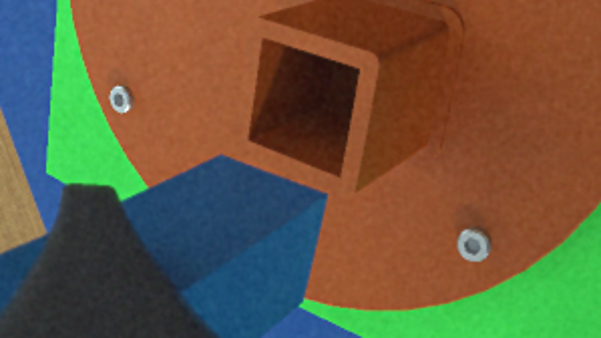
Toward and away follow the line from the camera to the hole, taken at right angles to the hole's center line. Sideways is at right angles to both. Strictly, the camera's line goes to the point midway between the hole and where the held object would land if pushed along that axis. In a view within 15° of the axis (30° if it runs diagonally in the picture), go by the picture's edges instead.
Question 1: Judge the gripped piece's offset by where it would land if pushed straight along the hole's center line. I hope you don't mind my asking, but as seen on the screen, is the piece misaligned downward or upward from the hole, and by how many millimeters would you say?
Downward, 11 mm
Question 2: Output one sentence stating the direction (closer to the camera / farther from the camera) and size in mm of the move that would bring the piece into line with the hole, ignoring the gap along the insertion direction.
Move it 4 mm farther from the camera.
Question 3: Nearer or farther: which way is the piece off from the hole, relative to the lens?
Nearer
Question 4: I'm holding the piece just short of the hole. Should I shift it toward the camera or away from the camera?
I should shift it away from the camera.
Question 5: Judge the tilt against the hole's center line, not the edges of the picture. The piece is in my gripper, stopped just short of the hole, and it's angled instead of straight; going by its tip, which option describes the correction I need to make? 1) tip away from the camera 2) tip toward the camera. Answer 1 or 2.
2
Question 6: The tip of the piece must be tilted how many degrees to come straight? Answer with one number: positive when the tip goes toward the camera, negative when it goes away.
+5°
